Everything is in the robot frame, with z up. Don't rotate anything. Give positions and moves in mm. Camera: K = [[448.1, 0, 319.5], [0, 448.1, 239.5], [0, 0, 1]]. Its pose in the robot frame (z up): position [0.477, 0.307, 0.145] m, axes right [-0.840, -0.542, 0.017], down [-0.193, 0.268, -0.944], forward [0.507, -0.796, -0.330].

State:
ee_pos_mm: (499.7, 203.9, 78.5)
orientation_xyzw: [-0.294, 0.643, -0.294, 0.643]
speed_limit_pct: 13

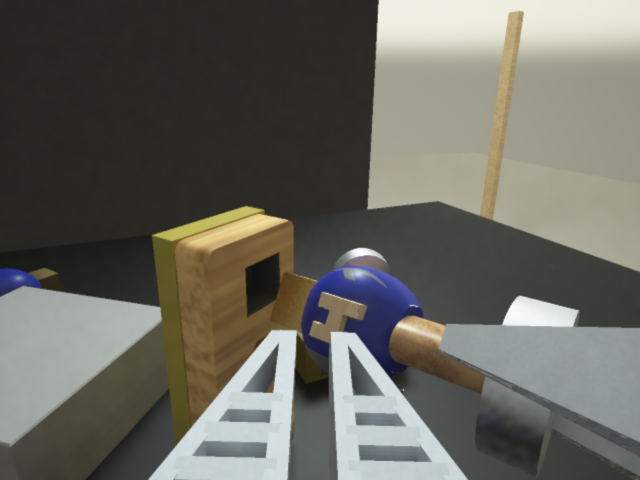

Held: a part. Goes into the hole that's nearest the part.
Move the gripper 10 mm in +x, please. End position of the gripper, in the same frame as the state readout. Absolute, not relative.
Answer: (509.7, 203.9, 78.5)
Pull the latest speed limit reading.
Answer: 13%
